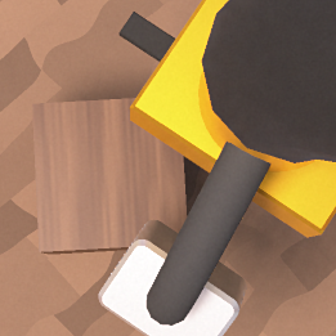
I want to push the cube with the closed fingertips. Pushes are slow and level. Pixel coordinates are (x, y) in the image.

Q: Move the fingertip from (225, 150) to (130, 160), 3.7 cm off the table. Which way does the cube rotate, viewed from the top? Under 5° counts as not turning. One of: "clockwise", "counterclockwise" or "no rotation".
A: counterclockwise

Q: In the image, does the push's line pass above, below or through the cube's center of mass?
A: Above it
